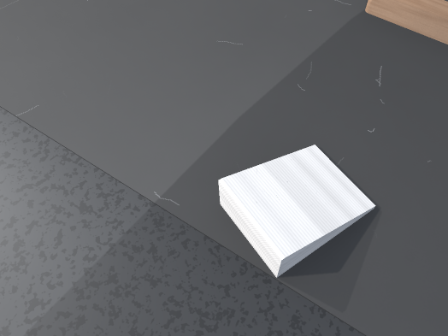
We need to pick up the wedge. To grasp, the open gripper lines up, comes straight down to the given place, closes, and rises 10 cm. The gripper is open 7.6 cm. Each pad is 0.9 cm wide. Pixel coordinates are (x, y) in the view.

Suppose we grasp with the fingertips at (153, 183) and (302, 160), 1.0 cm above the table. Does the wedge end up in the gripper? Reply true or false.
false
